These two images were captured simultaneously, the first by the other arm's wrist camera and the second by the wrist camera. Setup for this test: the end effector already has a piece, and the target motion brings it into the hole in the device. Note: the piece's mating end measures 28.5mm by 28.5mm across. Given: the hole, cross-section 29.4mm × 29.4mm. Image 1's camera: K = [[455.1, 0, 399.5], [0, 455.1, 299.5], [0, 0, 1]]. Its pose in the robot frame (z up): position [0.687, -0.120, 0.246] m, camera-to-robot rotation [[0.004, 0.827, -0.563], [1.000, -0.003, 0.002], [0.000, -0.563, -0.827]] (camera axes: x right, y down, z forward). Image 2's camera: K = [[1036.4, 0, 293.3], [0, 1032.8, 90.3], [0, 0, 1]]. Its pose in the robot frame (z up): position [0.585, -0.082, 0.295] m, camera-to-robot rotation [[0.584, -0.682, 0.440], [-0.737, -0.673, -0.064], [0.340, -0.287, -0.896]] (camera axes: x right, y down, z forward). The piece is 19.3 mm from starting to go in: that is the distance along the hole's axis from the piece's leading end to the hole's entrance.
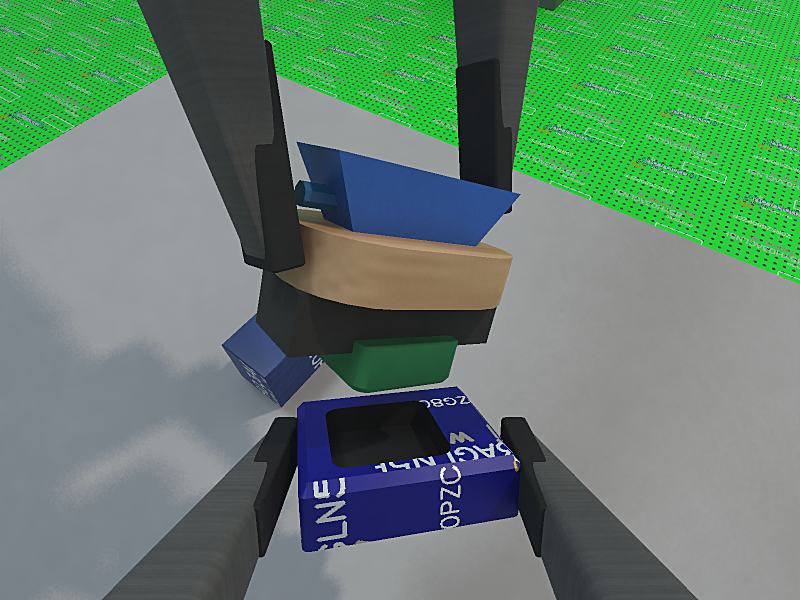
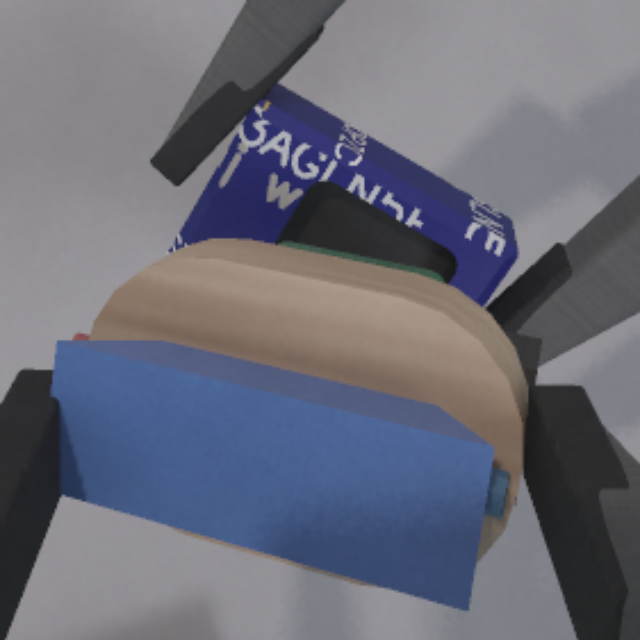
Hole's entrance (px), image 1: (384, 429)
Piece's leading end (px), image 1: (375, 362)
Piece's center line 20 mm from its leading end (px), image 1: (392, 287)
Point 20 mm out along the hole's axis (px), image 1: (383, 359)
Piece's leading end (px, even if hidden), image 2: (348, 340)
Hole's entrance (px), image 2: (348, 282)
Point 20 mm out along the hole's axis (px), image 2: (337, 335)
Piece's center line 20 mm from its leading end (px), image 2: (316, 384)
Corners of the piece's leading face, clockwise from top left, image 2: (277, 241), (446, 275), (420, 443), (256, 402)
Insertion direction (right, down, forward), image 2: [0.13, -0.24, 0.96]
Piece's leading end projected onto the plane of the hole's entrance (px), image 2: (357, 289)
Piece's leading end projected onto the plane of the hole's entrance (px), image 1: (376, 430)
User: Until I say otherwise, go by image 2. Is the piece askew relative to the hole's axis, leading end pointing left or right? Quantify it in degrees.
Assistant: 10° right
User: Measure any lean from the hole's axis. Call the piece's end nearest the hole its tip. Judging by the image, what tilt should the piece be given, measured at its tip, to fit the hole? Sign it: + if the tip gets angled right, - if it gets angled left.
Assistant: -10°
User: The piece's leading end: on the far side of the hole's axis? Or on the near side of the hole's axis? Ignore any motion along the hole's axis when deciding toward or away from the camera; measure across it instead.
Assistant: Far side
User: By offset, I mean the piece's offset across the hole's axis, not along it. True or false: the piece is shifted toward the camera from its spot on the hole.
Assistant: False
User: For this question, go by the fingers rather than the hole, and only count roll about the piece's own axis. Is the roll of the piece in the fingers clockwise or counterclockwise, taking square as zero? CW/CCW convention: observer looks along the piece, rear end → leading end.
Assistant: Clockwise
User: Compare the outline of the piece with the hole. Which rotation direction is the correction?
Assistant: Clockwise
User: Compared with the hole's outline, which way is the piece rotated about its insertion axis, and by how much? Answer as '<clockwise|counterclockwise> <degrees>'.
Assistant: counterclockwise 24
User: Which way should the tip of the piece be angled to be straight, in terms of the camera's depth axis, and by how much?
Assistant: Toward the camera, 8°
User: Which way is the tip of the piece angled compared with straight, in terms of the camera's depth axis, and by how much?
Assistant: Away from the camera, 8°
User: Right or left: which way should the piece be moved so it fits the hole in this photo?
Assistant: left
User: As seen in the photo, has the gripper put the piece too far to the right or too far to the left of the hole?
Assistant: It has put it too far to the right.
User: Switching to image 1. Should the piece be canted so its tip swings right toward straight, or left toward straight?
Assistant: Right
